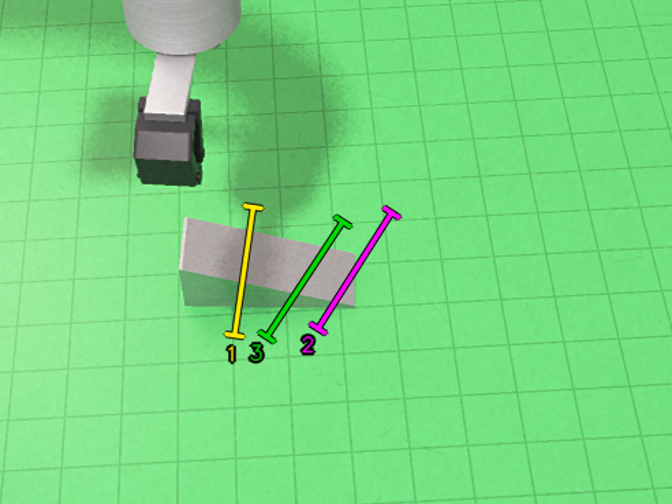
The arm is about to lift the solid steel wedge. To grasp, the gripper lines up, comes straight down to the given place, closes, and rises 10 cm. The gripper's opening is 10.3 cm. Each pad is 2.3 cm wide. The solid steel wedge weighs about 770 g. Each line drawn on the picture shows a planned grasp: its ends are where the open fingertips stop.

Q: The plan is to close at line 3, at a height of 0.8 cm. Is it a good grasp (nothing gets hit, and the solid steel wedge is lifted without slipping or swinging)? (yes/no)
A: no
